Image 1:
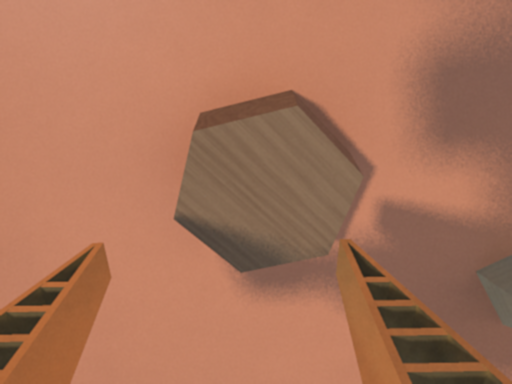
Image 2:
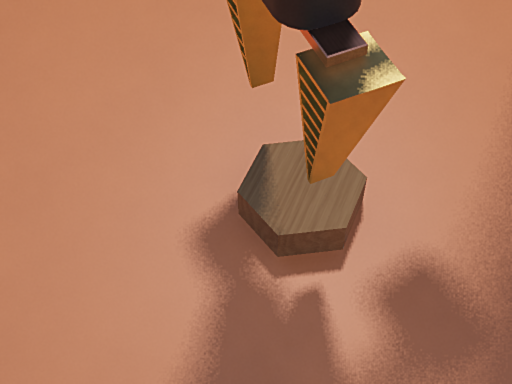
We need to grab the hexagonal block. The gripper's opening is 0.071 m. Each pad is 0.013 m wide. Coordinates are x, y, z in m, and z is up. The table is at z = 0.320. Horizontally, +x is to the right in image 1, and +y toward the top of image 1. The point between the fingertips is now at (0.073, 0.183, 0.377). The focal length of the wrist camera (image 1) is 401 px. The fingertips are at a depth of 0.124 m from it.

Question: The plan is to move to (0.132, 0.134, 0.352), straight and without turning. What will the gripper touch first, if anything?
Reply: Nothing

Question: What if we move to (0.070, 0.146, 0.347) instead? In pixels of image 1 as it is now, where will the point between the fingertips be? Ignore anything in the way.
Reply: (223, 285)

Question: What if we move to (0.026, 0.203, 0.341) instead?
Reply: (96, 153)

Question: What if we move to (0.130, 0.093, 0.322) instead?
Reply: (342, 329)

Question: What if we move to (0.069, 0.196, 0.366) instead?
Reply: (210, 205)
